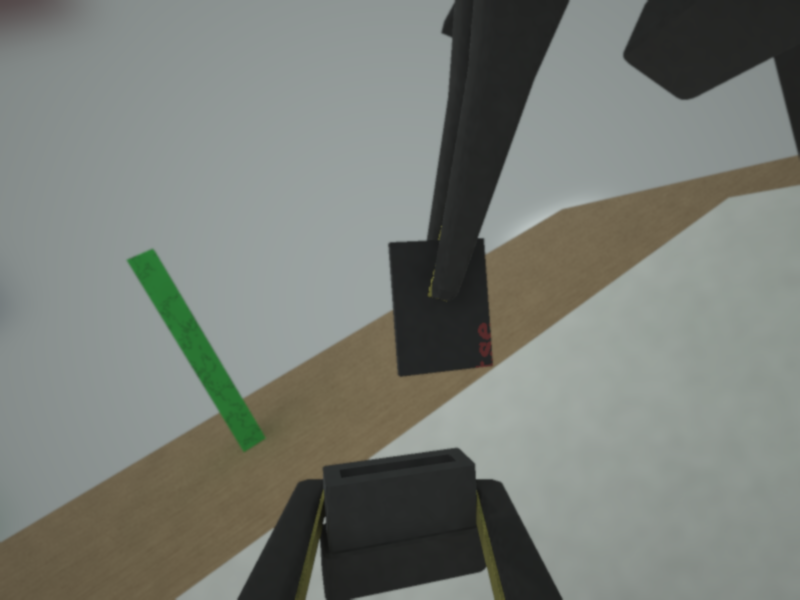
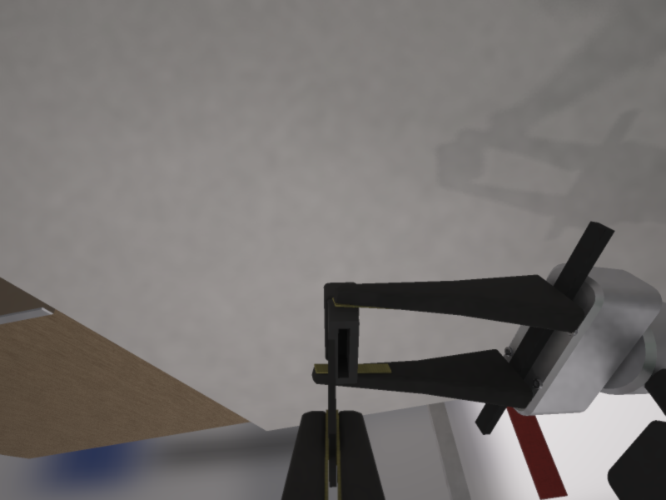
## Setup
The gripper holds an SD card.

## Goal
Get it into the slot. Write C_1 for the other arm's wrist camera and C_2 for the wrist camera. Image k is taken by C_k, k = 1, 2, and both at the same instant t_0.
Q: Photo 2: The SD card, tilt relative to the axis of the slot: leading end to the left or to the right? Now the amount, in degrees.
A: Right, 2°
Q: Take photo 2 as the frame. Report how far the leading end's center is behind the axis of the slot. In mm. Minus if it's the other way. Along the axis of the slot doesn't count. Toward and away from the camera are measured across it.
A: -14.6
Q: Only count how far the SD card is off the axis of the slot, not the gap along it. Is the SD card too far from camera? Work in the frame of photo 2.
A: No
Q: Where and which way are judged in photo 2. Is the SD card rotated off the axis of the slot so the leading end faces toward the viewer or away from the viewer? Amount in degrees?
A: Toward, 1°
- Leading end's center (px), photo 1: [446, 370]
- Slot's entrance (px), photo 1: [398, 465]
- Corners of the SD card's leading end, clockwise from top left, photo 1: [397, 375], [489, 365], [493, 366], [399, 377]
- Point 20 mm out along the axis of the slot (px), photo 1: [394, 378]
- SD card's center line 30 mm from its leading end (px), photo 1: [437, 248]
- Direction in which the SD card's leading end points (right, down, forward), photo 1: [0.07, 1.00, 0.01]
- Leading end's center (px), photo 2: [331, 366]
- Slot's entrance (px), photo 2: [343, 354]
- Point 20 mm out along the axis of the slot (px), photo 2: [347, 396]
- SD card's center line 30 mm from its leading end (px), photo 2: [332, 454]
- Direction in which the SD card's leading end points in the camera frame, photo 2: [-0.01, -0.51, 0.86]
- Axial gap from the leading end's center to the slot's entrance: 19.4 mm
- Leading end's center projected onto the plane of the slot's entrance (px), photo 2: [329, 326]
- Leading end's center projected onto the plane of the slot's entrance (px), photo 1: [449, 449]
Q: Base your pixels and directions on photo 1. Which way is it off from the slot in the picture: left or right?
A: Right
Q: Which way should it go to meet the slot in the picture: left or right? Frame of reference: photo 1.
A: Left
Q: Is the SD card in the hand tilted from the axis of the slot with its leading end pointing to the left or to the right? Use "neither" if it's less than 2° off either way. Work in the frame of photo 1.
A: neither
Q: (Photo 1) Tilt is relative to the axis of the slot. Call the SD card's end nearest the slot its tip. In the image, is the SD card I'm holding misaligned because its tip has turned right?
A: Yes
